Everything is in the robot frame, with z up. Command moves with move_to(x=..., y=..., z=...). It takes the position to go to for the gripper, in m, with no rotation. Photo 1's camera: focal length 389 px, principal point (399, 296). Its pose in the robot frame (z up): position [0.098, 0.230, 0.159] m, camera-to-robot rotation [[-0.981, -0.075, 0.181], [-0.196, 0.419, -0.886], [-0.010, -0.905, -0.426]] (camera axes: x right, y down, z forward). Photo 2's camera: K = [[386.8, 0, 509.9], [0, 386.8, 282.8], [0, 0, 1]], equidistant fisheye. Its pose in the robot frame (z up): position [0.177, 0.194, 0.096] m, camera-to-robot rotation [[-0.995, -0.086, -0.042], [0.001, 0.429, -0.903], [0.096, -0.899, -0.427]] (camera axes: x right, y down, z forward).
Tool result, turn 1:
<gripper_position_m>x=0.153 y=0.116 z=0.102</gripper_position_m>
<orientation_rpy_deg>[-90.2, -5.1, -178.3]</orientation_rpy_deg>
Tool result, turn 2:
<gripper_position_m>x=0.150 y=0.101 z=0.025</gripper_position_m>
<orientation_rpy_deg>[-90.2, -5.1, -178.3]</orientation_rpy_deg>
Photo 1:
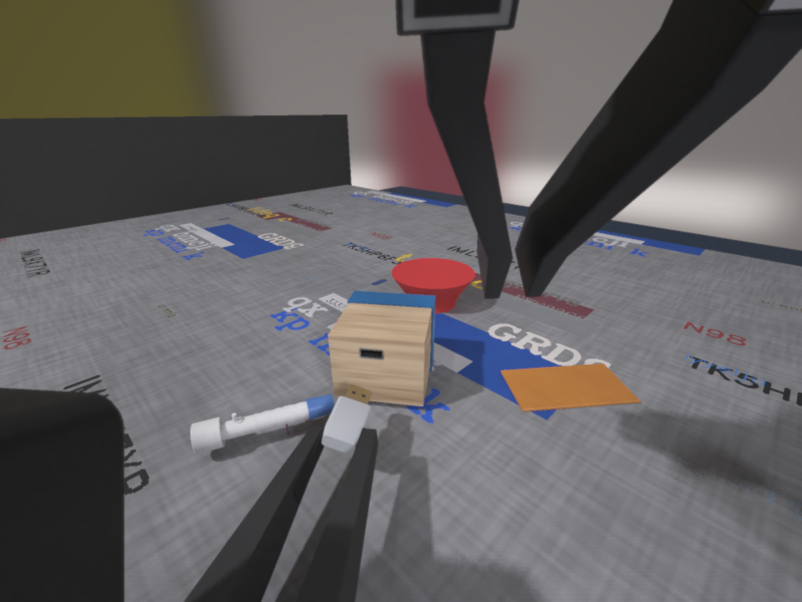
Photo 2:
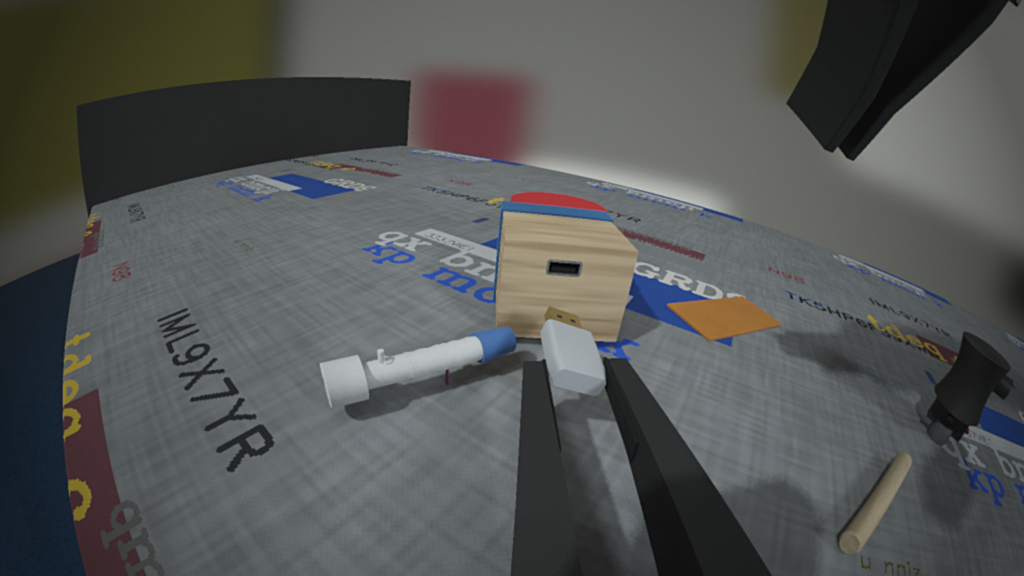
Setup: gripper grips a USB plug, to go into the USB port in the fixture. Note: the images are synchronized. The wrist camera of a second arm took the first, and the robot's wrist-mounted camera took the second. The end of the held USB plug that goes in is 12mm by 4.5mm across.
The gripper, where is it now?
x=0.150 y=0.101 z=0.025
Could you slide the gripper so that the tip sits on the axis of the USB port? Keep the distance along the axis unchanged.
move_to(x=0.148, y=0.101, z=0.036)
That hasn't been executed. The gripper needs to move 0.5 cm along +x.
move_to(x=0.155, y=0.101, z=0.025)
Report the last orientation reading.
[-90.2, -5.1, -178.3]
